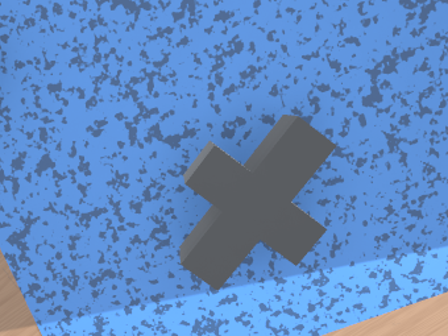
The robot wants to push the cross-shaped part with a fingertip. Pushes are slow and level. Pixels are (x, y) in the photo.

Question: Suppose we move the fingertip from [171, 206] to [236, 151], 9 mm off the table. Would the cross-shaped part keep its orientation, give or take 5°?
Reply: No.
